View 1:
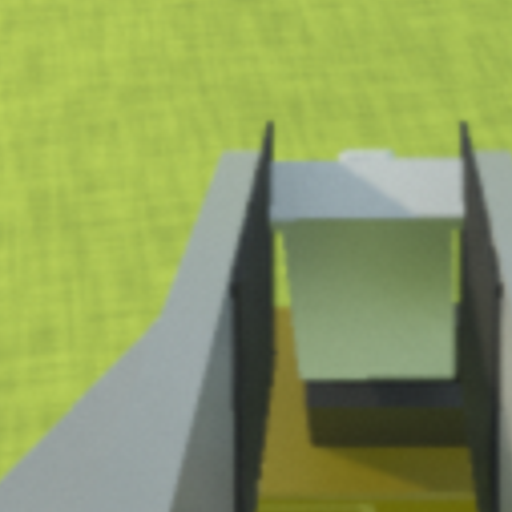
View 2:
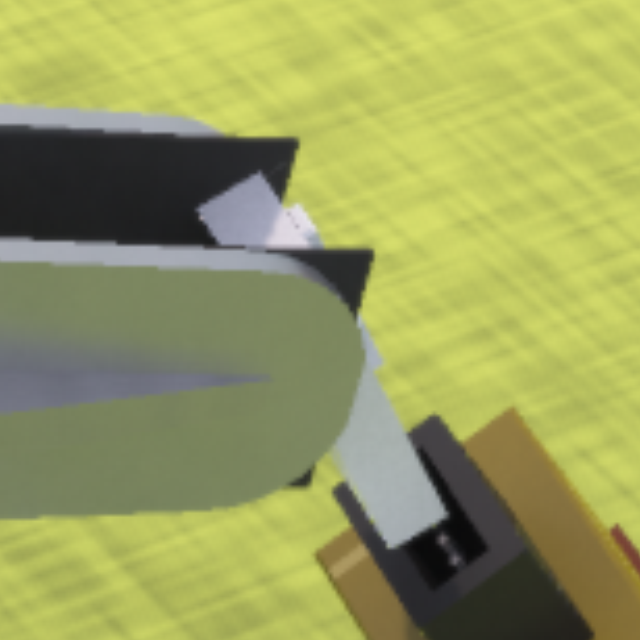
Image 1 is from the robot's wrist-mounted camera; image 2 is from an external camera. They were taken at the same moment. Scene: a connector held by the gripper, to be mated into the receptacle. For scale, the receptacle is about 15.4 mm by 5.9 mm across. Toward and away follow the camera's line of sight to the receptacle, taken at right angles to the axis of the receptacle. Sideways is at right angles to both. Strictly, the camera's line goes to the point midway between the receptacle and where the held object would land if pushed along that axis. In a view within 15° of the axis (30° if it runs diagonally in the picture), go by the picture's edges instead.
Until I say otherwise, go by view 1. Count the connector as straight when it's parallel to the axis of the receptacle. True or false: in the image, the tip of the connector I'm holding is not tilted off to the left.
True
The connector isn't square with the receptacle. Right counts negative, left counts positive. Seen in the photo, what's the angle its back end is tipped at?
2°
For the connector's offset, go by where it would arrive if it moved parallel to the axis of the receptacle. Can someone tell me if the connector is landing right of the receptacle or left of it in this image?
It's landing left of it.
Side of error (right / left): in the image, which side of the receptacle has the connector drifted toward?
Left
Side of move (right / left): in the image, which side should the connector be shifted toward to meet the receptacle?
Right
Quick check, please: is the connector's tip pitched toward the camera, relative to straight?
Yes
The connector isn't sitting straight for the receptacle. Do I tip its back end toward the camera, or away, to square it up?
Toward
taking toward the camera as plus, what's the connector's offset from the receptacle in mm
+1.1 mm
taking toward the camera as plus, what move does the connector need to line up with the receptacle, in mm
-1.1 mm
